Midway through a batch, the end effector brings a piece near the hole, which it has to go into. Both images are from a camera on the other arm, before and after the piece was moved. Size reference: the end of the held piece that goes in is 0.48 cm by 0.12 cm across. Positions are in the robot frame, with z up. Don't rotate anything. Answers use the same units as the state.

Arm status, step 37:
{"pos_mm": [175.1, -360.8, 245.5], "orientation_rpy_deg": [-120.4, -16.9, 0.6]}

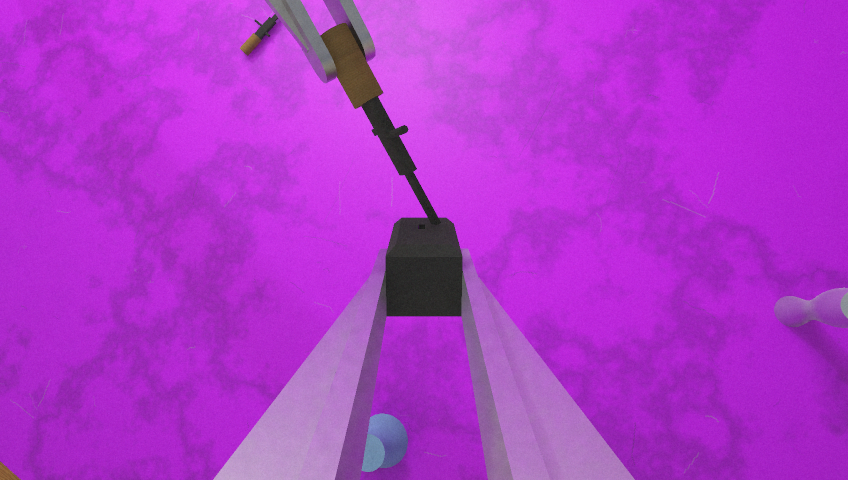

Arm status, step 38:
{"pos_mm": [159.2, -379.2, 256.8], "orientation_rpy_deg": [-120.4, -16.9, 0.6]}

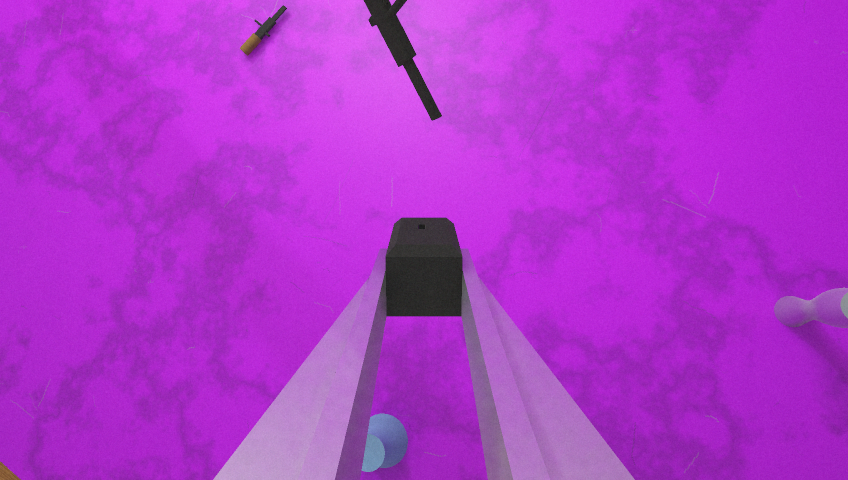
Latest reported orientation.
[-120.4, -16.9, 0.6]
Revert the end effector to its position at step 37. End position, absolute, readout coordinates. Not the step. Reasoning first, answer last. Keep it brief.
Now at [159.2, -379.2, 256.8]
Move by [15.9, 18.4, -11.3]
x: 159.2 + 15.9 = 175.1
y: -379.2 + 18.4 = -360.8
z: 256.8 - 11.3 = 245.5
Answer: [175.1, -360.8, 245.5]
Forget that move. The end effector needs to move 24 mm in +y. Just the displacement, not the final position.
[0.0, 24.0, 0.0]
